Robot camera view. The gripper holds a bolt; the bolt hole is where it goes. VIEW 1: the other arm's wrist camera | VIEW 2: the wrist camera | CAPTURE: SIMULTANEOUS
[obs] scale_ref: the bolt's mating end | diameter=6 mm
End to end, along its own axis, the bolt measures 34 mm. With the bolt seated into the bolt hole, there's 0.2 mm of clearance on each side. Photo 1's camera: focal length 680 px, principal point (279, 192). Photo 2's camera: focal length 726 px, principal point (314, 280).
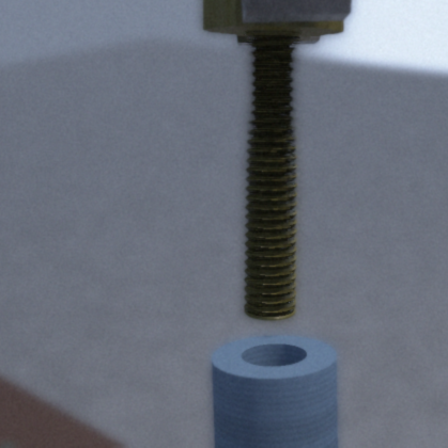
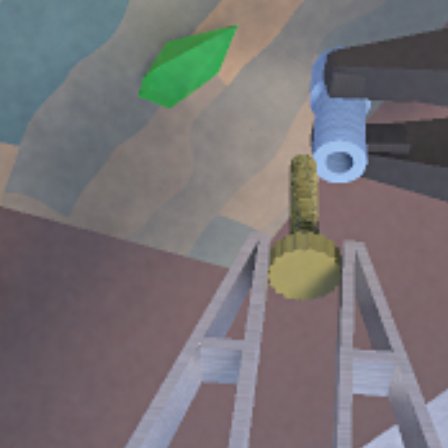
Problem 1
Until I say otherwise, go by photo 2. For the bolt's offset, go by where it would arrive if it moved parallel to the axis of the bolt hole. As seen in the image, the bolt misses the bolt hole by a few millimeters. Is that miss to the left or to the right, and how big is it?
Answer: To the left, 8.1 mm
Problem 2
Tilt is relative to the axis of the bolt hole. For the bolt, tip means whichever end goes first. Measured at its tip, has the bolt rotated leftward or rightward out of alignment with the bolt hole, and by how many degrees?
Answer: Leftward, 3°
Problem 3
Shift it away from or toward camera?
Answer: Away
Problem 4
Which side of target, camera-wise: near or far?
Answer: Near.
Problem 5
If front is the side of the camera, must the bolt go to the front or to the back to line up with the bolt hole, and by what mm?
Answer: To the back, 0.6 mm.
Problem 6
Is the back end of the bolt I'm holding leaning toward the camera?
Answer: Yes.
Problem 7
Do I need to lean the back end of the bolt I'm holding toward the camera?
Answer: No.
